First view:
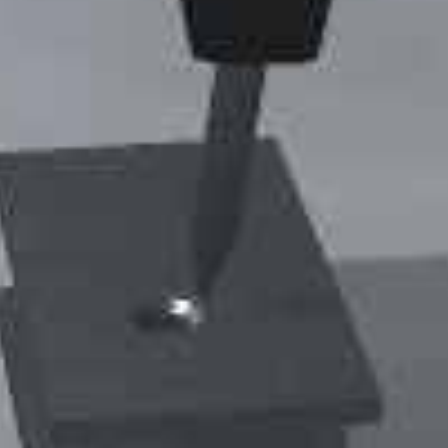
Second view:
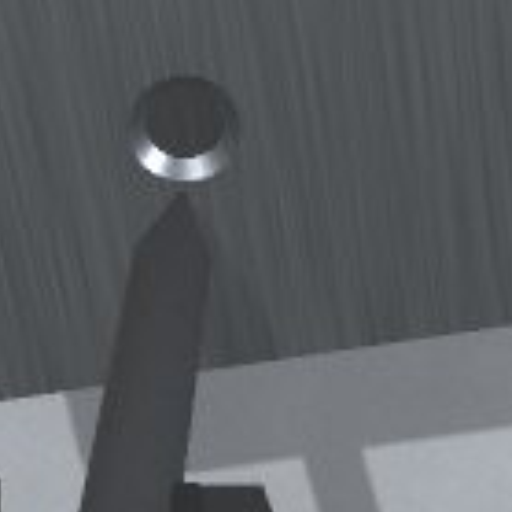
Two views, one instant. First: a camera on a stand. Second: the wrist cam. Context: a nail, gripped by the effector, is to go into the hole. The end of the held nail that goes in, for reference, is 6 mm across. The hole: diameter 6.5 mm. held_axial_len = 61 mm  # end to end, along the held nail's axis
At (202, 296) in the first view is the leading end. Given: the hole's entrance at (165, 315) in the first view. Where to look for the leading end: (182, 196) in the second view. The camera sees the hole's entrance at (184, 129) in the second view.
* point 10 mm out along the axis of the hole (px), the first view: (165, 243)
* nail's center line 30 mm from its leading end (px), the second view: (138, 458)

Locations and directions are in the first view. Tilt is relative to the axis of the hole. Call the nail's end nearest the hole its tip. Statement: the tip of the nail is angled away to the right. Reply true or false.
false

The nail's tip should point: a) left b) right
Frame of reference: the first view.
b
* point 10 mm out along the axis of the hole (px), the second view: (184, 182)
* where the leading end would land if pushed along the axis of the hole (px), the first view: (202, 316)
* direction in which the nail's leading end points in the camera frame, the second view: [0.07, -0.51, 0.86]
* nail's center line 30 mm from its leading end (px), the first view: (238, 86)
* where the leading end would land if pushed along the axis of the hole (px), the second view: (182, 180)

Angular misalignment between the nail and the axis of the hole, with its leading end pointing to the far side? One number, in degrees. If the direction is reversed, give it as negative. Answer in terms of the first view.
5

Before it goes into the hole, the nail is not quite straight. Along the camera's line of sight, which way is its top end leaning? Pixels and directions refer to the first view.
Toward the camera
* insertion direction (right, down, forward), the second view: [-0.02, -0.39, 0.92]

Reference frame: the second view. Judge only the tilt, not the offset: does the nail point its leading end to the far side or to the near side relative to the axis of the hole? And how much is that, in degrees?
near side, 7 degrees

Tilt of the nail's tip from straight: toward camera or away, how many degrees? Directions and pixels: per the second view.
Toward, 7°

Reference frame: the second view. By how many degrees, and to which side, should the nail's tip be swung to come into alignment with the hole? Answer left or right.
5 degrees, left

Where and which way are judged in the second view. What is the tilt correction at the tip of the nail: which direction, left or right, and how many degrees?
Left, 5°
